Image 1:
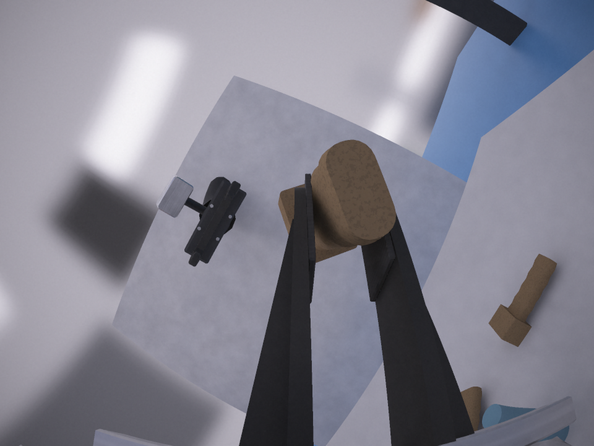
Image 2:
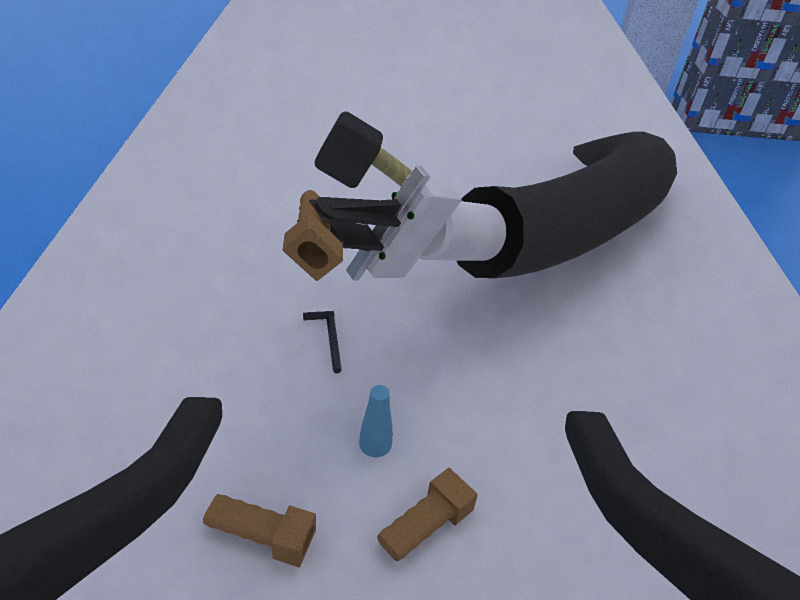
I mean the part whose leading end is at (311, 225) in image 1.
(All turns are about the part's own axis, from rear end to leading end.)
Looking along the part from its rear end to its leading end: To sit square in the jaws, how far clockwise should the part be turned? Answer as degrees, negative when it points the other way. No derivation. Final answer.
19.2

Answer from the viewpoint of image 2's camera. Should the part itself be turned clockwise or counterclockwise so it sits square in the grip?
counterclockwise

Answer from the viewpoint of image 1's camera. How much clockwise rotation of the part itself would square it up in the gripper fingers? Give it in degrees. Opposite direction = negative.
19.2
